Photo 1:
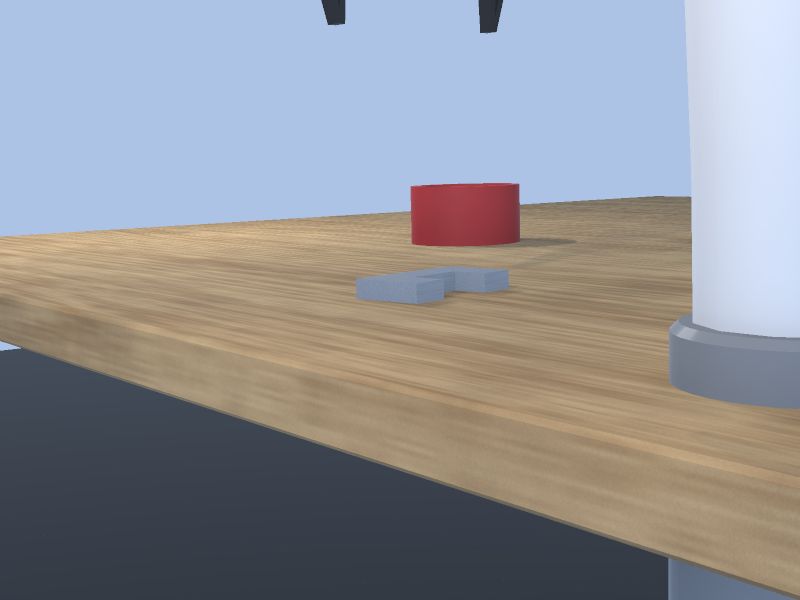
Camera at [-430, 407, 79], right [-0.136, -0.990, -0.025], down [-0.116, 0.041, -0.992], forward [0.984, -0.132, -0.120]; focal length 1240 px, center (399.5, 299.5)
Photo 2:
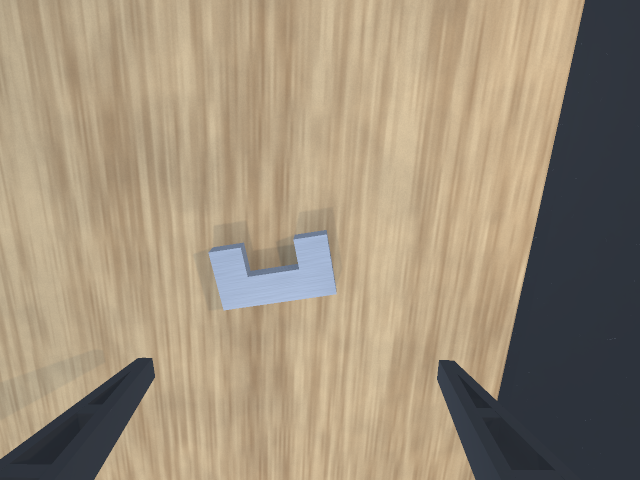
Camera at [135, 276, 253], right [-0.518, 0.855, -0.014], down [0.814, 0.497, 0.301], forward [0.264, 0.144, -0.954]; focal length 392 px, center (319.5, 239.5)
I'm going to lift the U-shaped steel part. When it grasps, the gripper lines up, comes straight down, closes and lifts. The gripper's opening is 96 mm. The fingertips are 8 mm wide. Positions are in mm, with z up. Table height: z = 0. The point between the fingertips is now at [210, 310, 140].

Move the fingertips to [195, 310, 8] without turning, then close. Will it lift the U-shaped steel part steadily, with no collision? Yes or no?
No

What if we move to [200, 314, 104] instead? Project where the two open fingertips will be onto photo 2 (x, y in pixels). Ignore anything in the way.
[207, 303] and [435, 305]
